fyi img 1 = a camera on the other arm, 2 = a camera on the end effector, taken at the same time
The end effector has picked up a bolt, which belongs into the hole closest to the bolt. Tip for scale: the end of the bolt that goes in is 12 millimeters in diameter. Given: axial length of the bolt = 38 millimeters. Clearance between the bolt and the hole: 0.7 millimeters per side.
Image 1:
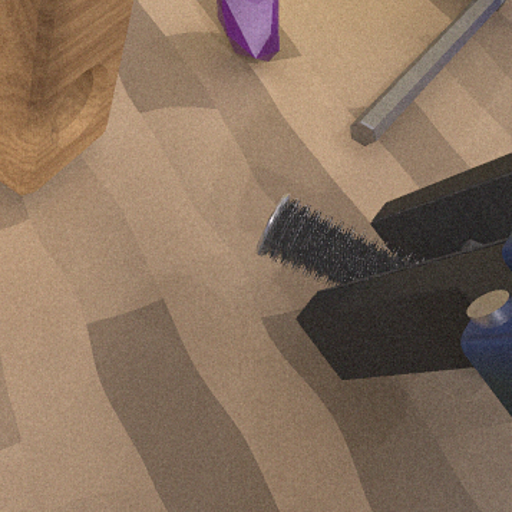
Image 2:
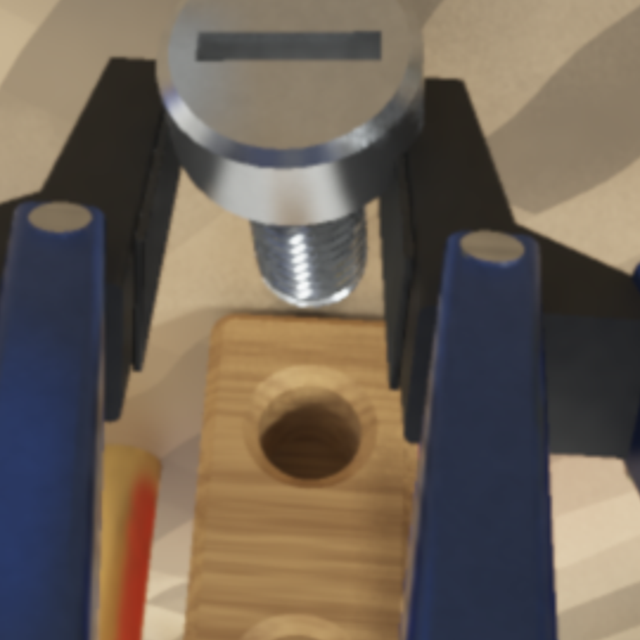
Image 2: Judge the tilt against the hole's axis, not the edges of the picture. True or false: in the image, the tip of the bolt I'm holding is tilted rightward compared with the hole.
True
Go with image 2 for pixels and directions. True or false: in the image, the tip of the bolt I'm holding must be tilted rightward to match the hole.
False
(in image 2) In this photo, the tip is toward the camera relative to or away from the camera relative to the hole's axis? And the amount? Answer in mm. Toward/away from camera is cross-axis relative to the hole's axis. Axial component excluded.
away, 0.6 mm
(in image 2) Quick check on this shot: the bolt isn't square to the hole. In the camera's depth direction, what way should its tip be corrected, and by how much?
Toward the camera, 3°
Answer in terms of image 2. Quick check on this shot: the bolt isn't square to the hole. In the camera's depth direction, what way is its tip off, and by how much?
Away from the camera, 3°
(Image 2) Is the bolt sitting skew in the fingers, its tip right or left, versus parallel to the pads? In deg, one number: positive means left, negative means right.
-6
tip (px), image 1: (270, 223)
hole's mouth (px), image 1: (79, 106)
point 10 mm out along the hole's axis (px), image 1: (123, 133)
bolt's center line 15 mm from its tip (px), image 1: (356, 265)
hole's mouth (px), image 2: (309, 425)
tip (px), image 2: (312, 259)
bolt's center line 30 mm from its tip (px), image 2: (294, 100)
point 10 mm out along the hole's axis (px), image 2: (311, 391)
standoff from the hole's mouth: 40.2 mm
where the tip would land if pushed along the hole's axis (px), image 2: (305, 421)
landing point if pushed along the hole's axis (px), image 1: (81, 107)
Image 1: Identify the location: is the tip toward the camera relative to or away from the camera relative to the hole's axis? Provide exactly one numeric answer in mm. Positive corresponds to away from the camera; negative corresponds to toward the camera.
0.8
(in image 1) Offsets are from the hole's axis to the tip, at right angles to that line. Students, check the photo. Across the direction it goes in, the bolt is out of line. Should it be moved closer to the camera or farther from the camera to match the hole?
Closer
